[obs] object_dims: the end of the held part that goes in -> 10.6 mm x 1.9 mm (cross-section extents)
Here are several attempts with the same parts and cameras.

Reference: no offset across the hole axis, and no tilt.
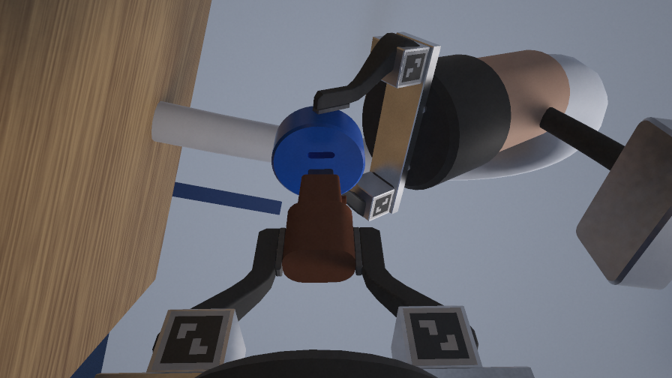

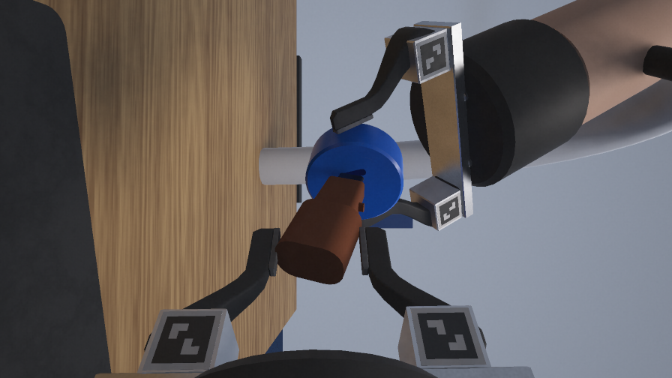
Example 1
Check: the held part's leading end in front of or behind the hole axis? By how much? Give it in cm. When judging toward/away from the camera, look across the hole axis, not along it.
0.00 cm

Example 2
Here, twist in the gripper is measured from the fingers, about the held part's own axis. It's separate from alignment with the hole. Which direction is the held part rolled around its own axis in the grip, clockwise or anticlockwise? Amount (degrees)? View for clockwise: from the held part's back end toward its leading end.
1 degree anticlockwise
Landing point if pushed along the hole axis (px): (352, 174)
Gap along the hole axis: 0.11 cm

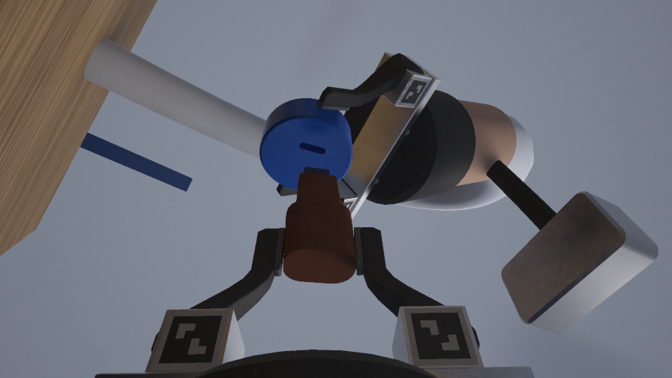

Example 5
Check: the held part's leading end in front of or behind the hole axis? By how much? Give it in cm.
0.06 cm behind

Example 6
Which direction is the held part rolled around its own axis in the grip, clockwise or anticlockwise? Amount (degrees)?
11 degrees clockwise
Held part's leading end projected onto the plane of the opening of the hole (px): (317, 149)
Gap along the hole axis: 1.47 cm

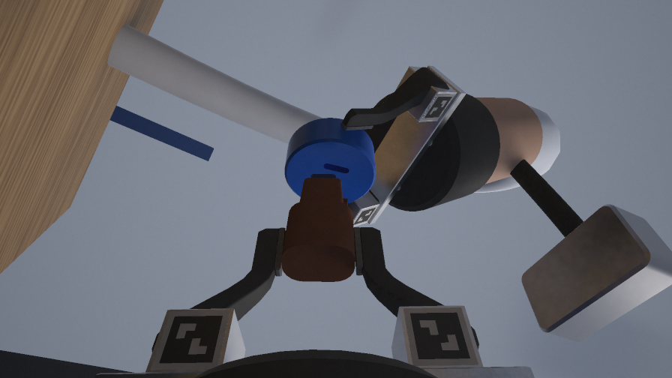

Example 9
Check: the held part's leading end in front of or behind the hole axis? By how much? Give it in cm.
0.55 cm in front

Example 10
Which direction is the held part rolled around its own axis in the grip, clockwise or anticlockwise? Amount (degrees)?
0 degrees
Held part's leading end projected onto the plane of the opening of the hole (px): (324, 158)
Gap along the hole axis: 1.10 cm

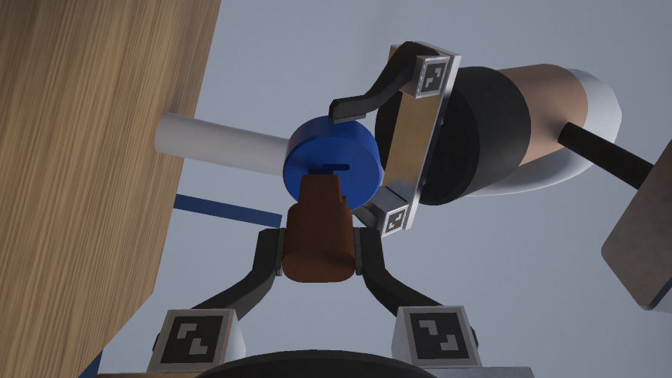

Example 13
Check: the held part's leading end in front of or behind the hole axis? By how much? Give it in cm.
0.17 cm behind

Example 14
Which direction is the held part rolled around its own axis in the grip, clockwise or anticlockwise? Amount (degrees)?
0 degrees
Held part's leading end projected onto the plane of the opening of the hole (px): (320, 170)
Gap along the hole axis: 0.02 cm

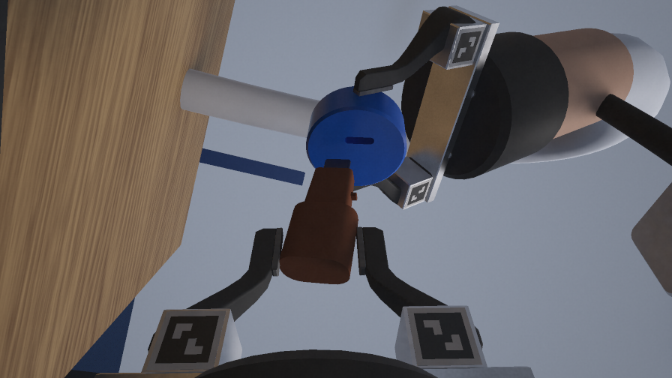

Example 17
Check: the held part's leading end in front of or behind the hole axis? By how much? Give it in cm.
0.56 cm behind

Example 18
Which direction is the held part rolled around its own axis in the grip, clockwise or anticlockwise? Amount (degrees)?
8 degrees anticlockwise
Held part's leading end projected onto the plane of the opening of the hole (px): (339, 150)
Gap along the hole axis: 0.66 cm

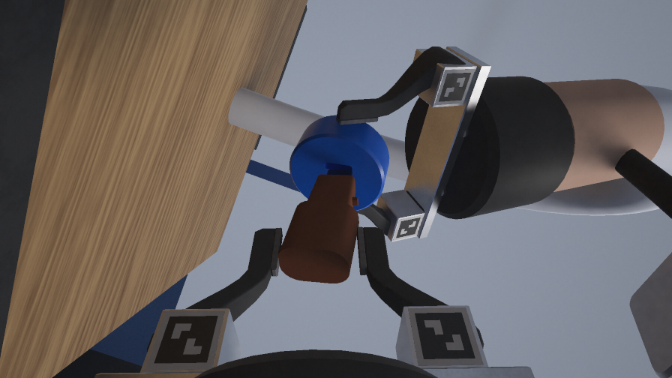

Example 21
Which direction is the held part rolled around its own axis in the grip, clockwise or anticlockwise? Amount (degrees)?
6 degrees anticlockwise
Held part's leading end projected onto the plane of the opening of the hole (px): (341, 168)
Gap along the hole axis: 0.20 cm

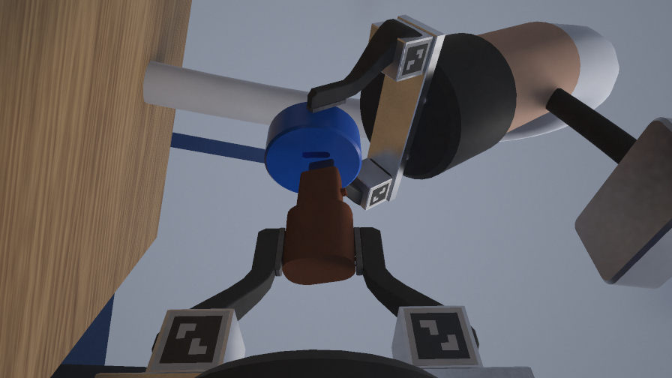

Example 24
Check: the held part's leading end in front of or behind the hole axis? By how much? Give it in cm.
0.13 cm in front

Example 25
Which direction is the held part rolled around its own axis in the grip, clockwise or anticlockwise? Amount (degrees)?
14 degrees anticlockwise
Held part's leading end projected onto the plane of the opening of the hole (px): (321, 152)
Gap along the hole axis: 0.57 cm
